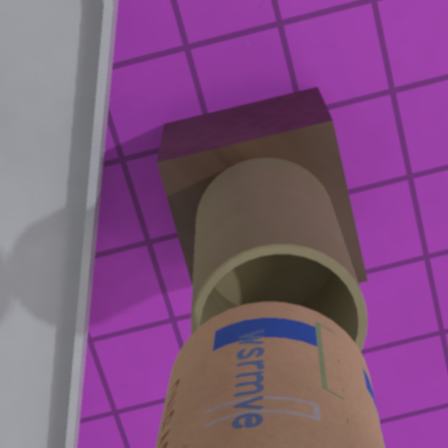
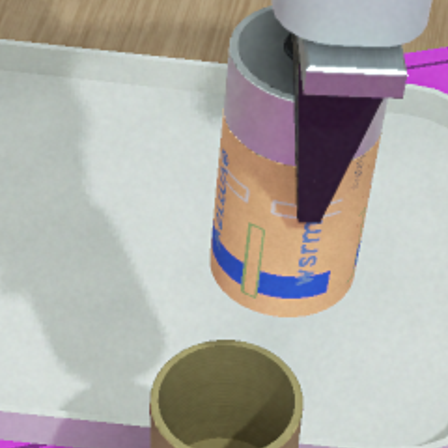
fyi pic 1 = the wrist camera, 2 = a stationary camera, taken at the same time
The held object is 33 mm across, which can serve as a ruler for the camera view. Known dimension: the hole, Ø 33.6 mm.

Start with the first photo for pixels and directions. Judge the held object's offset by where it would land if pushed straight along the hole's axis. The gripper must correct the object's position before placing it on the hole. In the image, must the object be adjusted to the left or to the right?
To the right
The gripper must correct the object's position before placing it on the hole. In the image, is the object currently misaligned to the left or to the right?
To the left
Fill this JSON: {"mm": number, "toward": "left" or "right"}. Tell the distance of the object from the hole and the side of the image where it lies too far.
{"mm": 3.3, "toward": "left"}
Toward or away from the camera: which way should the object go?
Away from the camera
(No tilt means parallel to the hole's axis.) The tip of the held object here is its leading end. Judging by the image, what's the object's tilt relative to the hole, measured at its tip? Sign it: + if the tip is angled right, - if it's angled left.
3°
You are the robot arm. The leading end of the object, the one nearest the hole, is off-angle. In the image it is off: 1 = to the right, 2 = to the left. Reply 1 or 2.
1
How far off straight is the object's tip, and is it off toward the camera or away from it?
3°, away from the camera
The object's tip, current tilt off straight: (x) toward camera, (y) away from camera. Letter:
y
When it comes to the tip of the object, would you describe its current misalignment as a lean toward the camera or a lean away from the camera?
Away
